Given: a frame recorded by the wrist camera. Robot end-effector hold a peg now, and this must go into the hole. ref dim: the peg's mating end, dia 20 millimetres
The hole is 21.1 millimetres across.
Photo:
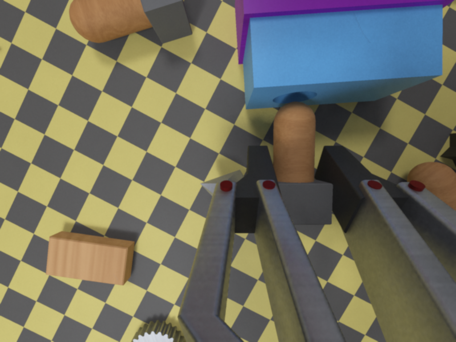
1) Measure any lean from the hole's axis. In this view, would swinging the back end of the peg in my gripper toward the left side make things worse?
Yes
